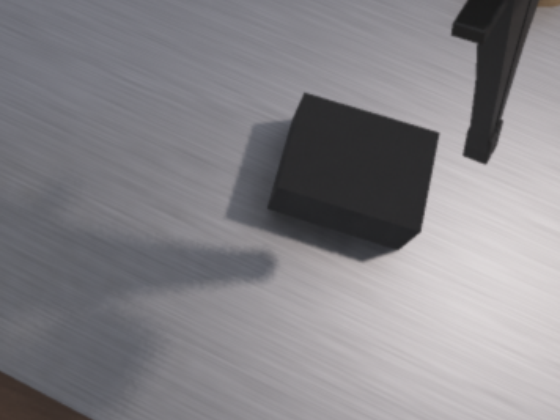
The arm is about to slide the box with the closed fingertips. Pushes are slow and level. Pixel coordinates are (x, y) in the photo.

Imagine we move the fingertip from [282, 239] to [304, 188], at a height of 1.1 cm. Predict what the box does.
It slides, and turns clockwise by about 25° (seen from above).
